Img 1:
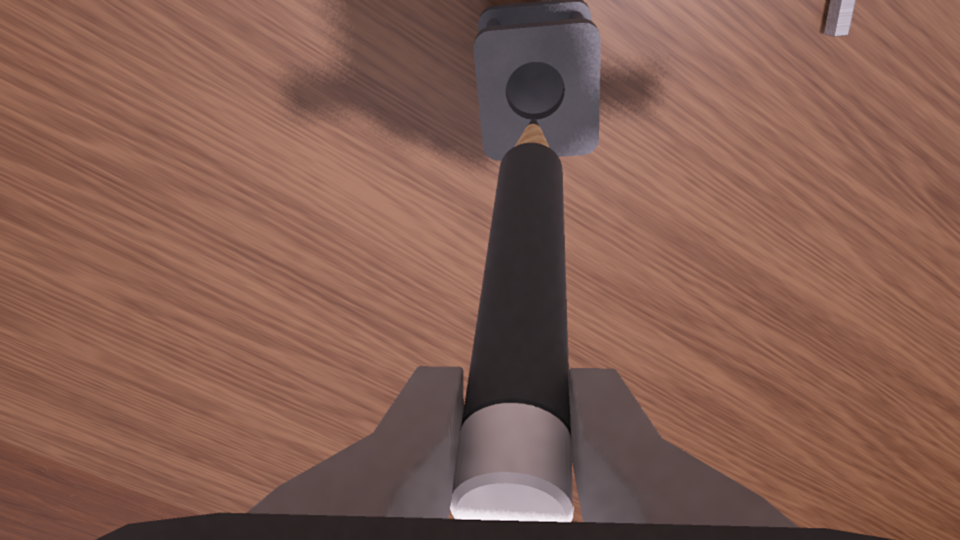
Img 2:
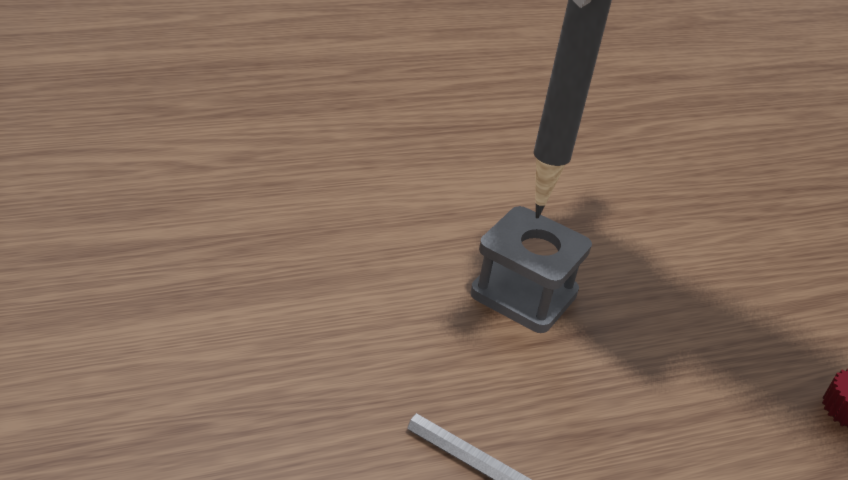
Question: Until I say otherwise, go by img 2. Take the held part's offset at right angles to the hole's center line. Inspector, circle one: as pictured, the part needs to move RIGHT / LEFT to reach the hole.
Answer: Right

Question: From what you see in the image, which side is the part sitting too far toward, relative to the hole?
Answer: The left

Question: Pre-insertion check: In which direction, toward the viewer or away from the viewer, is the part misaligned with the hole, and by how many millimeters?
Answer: Away from the viewer, 2.7 mm

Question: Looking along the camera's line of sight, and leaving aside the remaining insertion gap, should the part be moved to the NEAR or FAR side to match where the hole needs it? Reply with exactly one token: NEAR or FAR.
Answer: NEAR

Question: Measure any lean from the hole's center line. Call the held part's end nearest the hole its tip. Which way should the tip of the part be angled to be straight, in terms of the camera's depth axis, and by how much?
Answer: Away from the camera, 3°

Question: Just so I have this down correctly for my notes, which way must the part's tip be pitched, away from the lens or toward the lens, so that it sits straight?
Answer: Away

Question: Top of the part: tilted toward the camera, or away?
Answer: Away
